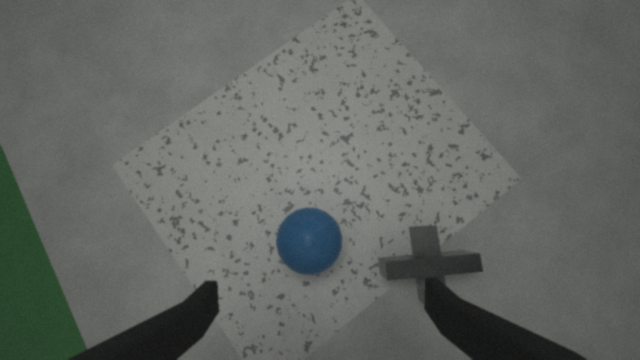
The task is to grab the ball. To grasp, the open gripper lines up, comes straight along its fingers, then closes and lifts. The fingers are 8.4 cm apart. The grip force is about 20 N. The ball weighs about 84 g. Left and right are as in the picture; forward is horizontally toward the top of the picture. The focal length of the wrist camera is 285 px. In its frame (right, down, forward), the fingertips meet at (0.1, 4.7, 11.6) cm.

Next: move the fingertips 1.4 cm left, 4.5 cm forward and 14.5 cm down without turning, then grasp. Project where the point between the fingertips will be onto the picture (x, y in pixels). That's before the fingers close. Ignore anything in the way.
(305, 206)

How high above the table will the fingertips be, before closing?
5.1 cm

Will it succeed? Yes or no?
No
